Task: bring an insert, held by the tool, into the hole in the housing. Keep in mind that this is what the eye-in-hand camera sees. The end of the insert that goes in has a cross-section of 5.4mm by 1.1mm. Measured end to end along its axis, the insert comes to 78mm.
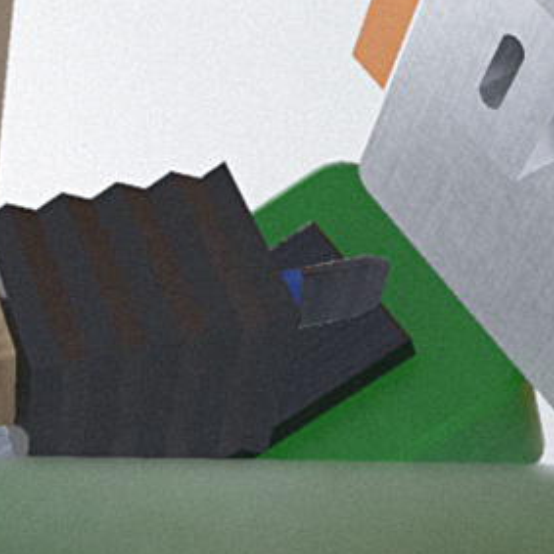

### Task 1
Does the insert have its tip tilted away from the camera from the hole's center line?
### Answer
no
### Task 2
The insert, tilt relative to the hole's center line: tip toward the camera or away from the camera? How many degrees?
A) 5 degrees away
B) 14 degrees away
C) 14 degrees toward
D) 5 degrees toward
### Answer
D
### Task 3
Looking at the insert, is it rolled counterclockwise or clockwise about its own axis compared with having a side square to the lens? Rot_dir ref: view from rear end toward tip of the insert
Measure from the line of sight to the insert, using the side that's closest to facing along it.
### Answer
counterclockwise
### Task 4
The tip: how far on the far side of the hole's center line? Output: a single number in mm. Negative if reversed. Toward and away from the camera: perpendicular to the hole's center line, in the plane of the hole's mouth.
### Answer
+9
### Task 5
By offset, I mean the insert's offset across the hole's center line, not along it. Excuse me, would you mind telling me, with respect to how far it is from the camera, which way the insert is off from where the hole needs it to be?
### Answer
Too far from the camera
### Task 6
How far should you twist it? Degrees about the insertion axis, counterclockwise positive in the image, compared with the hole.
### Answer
-9
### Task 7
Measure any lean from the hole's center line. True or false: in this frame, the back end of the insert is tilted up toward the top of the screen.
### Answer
True
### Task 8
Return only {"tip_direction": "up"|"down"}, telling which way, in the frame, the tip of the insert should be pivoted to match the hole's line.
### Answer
{"tip_direction": "up"}
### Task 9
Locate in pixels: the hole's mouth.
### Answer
(501, 72)
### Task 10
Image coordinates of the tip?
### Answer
(381, 282)
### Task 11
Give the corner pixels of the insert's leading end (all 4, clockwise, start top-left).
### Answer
(384, 256), (390, 266), (377, 307), (371, 297)
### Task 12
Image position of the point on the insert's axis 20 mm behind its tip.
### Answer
(69, 344)
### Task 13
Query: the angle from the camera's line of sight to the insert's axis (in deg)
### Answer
67 degrees
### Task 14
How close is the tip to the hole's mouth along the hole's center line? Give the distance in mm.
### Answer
8 mm
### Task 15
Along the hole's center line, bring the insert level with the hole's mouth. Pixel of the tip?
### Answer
(490, 226)
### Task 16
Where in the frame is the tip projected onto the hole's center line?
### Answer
(382, 130)
